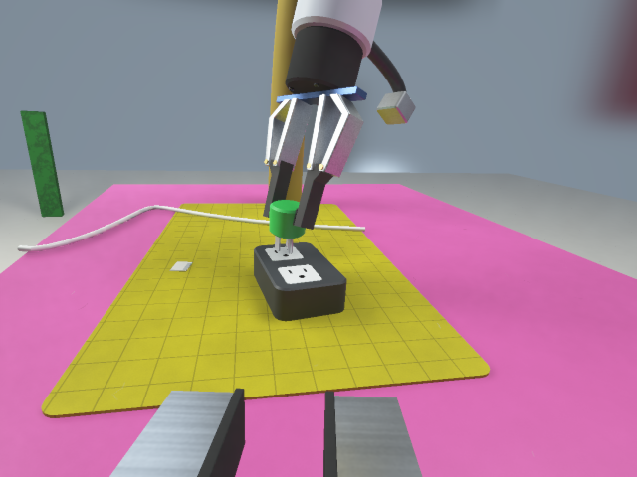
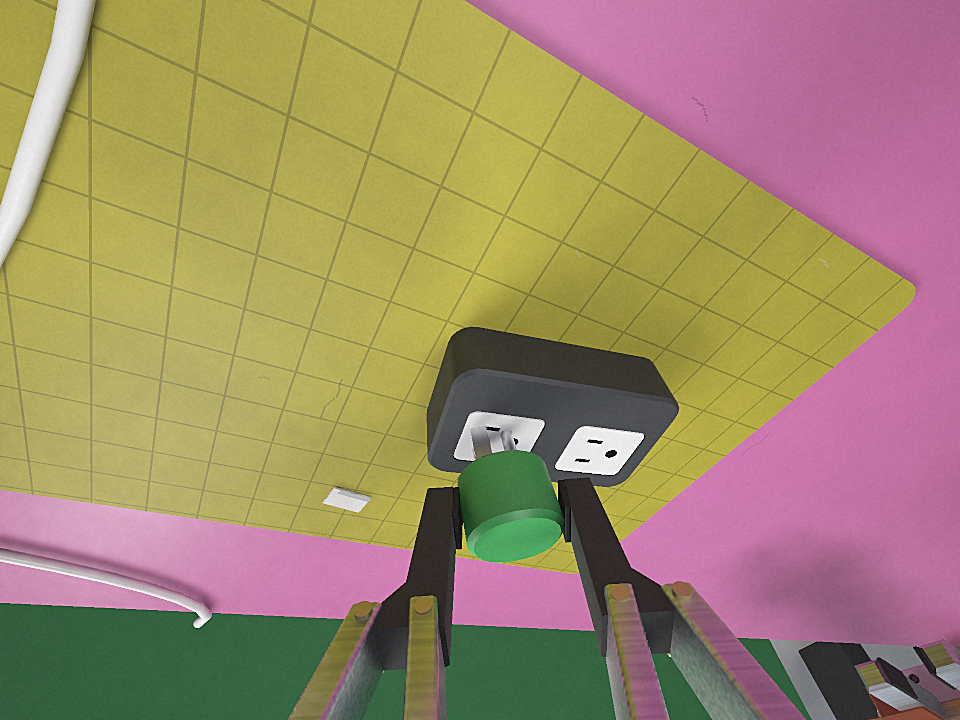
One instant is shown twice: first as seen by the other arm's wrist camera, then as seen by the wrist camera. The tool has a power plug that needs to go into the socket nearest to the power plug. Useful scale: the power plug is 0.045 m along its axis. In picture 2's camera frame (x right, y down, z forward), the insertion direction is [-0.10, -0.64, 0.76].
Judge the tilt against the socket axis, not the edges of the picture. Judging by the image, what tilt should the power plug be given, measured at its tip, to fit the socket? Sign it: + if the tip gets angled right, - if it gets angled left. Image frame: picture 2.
4°
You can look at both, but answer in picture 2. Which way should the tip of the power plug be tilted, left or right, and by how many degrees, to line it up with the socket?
Right, 4 degrees
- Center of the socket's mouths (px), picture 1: (283, 253)
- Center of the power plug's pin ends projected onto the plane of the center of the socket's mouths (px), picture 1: (286, 251)
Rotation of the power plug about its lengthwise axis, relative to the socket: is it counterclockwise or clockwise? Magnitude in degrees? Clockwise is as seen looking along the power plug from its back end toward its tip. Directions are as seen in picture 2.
Counterclockwise, 20 degrees
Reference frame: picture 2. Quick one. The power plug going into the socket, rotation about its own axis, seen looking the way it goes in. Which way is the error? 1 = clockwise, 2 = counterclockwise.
2
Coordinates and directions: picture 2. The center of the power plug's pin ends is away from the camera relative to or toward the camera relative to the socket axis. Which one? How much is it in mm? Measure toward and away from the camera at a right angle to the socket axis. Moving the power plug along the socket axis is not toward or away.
Toward, 4.7 mm
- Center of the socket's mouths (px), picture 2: (498, 440)
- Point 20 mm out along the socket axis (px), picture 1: (284, 232)
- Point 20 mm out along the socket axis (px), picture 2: (505, 482)
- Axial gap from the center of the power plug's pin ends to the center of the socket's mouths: 0.7 mm
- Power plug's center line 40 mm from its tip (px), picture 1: (288, 210)
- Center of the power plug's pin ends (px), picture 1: (286, 250)
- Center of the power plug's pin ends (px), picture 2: (491, 435)
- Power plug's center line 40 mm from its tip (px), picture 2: (514, 527)
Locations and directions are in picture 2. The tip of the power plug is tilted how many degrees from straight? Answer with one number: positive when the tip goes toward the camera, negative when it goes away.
+2°
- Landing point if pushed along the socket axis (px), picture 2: (491, 434)
